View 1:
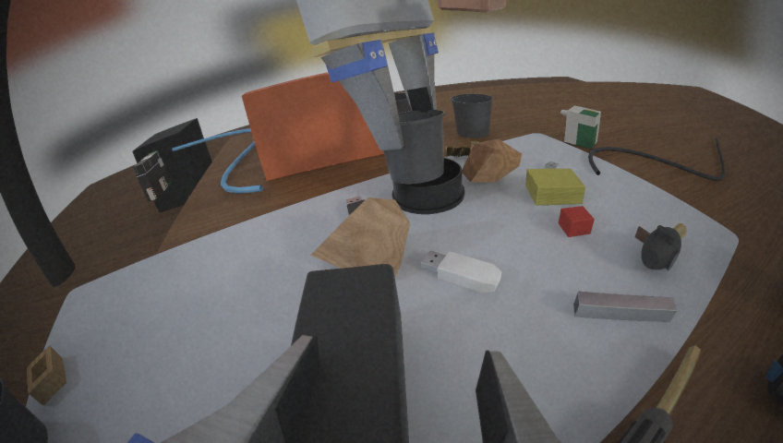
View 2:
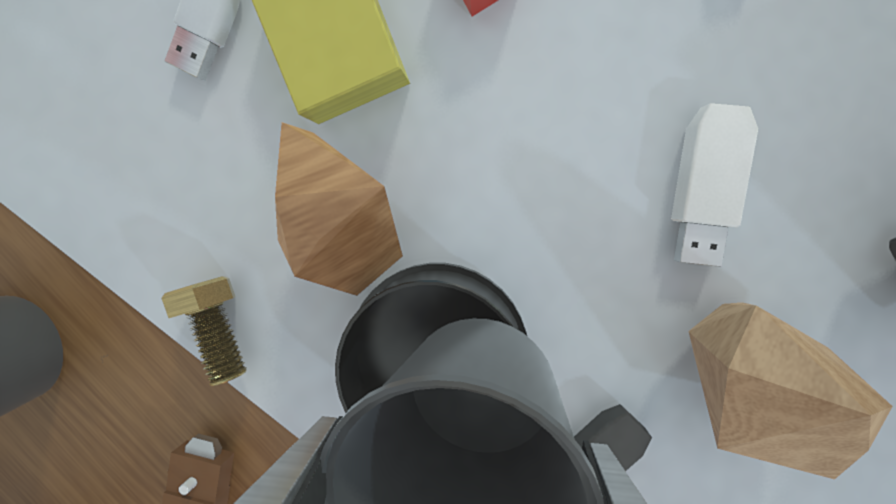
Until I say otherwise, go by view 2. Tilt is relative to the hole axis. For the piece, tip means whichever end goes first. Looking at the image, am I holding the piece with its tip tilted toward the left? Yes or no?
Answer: No
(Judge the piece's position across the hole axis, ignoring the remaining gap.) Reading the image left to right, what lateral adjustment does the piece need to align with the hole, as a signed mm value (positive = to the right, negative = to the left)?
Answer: -14.6 mm
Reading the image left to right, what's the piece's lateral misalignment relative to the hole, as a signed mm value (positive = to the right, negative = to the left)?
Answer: +14.6 mm
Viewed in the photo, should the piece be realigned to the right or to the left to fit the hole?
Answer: Left
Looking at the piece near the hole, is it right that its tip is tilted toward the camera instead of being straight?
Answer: Yes
